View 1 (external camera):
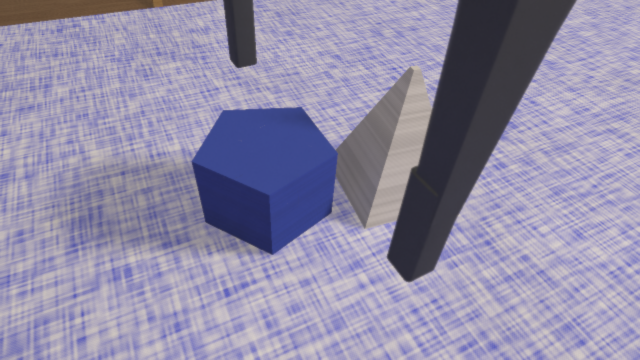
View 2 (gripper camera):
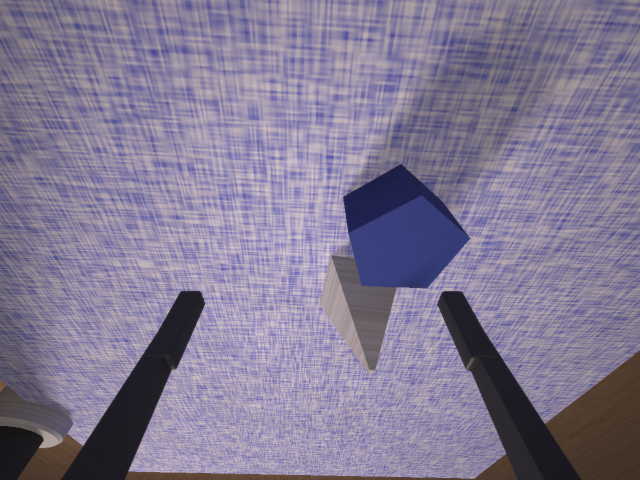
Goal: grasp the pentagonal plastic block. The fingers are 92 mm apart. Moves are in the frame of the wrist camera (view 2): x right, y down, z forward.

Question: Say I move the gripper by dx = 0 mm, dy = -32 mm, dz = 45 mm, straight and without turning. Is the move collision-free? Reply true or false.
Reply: false
